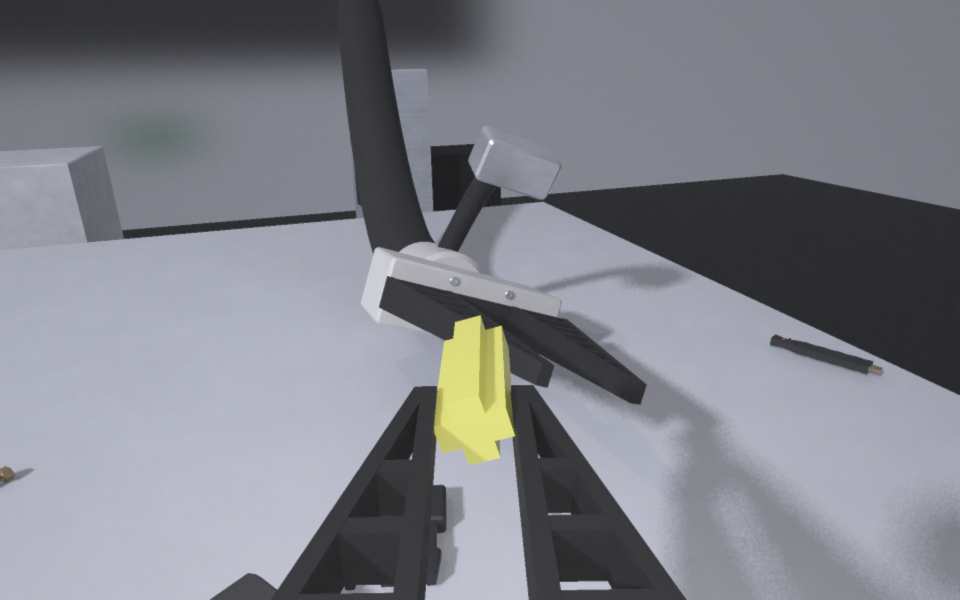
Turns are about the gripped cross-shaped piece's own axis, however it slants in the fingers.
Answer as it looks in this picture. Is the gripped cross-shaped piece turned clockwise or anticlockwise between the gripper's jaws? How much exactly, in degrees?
anticlockwise, 17 deg

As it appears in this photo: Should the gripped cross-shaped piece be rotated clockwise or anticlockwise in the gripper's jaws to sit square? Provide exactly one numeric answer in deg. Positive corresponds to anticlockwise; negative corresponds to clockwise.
-17

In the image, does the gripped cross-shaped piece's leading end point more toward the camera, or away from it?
away
